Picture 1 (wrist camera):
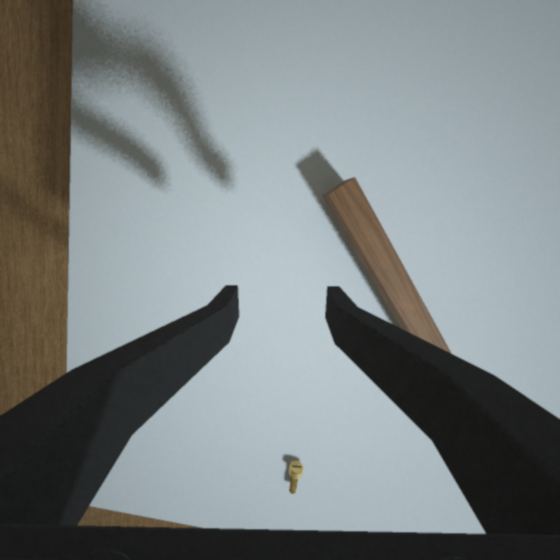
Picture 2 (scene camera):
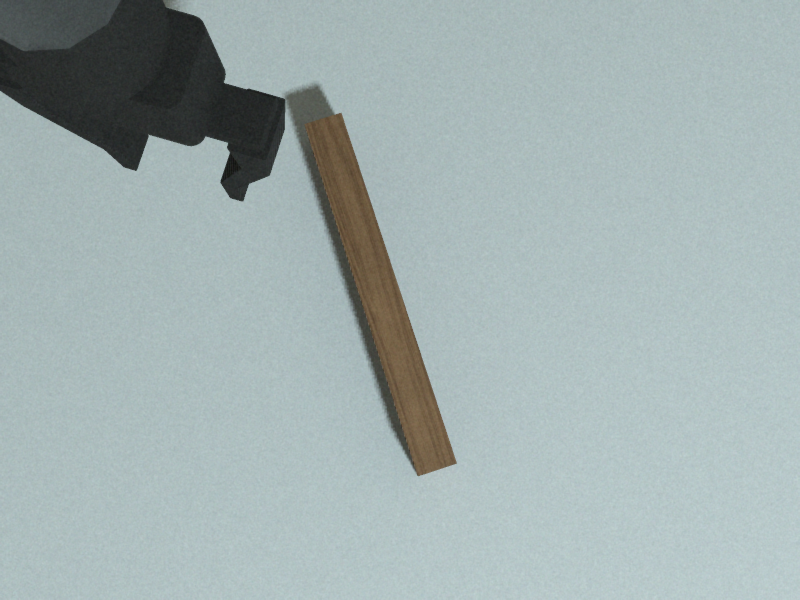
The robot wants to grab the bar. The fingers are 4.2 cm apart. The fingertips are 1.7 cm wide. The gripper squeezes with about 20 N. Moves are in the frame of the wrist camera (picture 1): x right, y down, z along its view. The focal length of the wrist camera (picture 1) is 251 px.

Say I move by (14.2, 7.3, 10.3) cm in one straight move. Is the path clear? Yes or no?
No

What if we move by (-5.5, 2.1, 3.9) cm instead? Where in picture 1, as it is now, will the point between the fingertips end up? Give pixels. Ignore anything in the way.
(196, 328)

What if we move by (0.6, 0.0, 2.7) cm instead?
(292, 297)

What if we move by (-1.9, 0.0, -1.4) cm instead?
(239, 304)

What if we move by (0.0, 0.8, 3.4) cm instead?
(281, 310)
